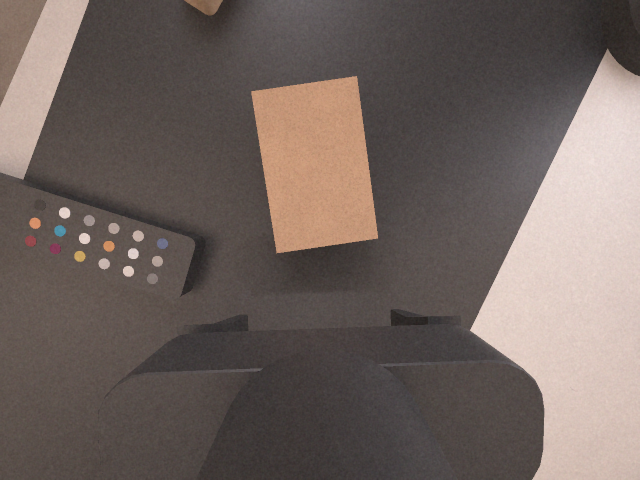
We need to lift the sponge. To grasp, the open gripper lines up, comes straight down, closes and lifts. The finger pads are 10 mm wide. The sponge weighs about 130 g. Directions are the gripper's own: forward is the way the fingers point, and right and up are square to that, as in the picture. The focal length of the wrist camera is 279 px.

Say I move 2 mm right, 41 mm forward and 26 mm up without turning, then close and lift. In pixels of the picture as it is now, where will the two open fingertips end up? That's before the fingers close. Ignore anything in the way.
[263, 262] and [376, 258]

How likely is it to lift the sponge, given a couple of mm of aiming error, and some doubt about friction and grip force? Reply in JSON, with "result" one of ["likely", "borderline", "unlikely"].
{"result": "unlikely"}
